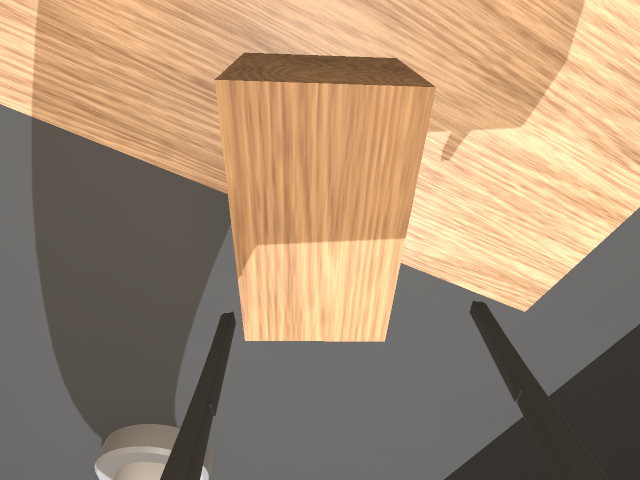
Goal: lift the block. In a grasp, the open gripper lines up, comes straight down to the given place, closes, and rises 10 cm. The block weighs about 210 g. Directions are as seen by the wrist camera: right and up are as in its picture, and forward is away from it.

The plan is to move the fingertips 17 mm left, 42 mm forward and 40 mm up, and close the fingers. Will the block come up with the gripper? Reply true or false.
true
